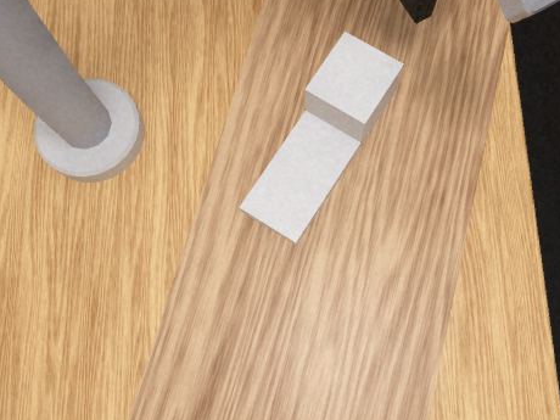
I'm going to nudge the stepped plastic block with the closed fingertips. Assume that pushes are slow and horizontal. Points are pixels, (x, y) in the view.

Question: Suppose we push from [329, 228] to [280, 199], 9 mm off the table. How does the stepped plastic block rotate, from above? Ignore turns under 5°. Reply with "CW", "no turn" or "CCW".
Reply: CW
